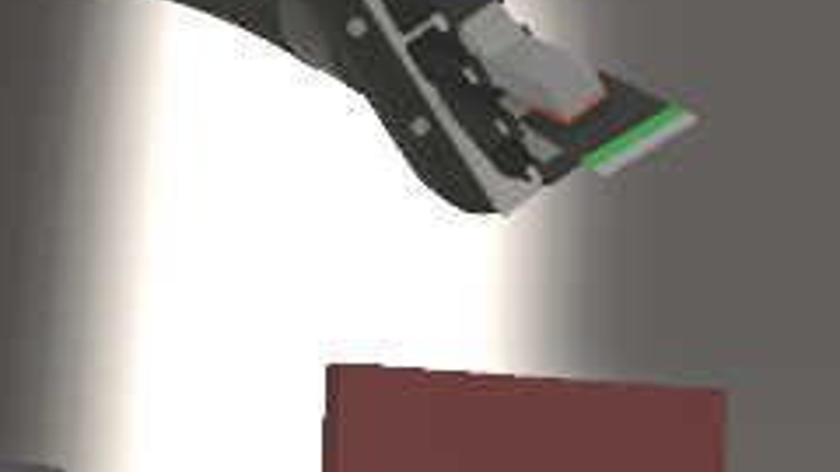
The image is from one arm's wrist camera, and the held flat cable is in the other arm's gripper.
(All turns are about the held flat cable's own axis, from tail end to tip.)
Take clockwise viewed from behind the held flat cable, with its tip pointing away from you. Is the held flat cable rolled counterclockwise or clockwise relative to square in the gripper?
counterclockwise
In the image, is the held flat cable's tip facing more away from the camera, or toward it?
toward
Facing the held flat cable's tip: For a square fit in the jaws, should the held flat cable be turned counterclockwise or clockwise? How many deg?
counterclockwise, 5.7 deg
